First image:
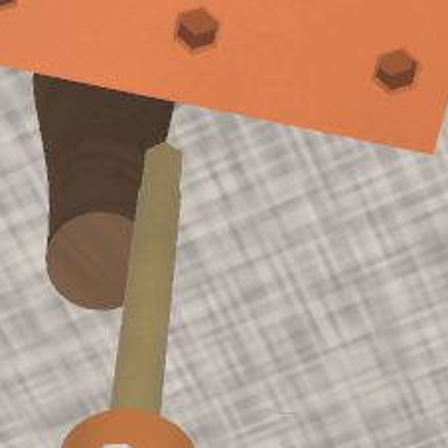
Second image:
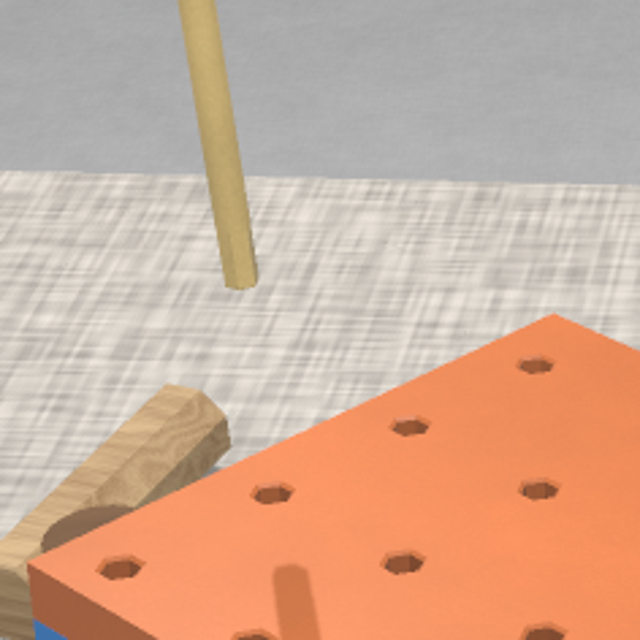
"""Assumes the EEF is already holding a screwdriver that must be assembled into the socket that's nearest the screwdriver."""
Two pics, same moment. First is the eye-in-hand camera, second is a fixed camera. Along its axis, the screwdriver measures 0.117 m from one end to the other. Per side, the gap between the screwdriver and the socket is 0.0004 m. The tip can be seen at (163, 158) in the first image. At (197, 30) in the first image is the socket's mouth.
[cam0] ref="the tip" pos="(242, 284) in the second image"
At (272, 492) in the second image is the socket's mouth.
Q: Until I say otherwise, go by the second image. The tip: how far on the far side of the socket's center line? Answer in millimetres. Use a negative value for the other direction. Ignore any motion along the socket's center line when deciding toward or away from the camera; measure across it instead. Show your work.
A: The second image: tip at (242, 284), socket at (272, 492)
The first image: tip at (163, 158), socket at (197, 30)
Let g be the gap along the axis, d the offset away from the second image's camera, and s the offset to the right in the second image
s ≈ -2.3 mm
In the second image it looks 33.9 mm out along the axis: 0.86 g + 0.51 d = 33.9
In the first image it looks -2.0 mm across the axis (right is positive): -0.67 d - 0.74 s = -2.0
Solving: g = 36.1 mm, d = 5.5 mm
=> 5.5

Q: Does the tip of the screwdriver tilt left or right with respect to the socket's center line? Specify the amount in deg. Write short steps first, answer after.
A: Tip at (242, 284)
30 mm back along its center line: (214, 110)
If it were straight, that would be at (229, 112)
The difference has a component of 15.4 px left
At about 6.62 px/mm, that's 15.4 / 6.62 = 2.3 mm
Its tail end leans asin(2.3 / 30) = 4° that way, so its tip points right
=> Right, 4°

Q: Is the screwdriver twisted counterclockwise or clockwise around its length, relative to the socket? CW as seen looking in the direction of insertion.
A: Counterclockwise

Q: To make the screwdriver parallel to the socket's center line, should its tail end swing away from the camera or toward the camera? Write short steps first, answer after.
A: If it were straight, the screwdriver would be seen about 63° from end-on
It's seen about 67° from end-on
Its tail end leans 67 - 63 = 4° away from the camera, so its tip points toward the camera
=> Toward
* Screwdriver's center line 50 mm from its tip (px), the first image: (139, 373)
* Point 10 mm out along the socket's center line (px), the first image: (194, 53)
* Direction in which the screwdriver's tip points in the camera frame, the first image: [0.08, -0.58, 0.81]
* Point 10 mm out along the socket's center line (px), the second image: (268, 440)
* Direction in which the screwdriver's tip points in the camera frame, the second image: [0.03, 0.89, 0.45]
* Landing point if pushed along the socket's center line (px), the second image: (257, 476)
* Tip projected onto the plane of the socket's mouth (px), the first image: (179, 63)

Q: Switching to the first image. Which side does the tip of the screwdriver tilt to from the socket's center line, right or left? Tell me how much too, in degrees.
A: Left, 1°

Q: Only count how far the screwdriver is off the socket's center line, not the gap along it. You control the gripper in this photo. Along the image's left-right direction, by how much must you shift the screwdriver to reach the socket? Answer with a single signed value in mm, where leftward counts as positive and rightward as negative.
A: -2.0 mm

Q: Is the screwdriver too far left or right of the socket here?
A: left
